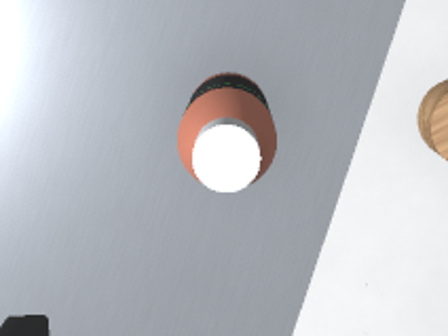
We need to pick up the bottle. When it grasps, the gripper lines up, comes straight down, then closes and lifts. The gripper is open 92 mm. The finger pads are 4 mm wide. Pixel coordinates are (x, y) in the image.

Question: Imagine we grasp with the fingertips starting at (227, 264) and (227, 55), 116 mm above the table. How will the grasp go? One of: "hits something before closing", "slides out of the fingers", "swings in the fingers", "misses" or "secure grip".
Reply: secure grip
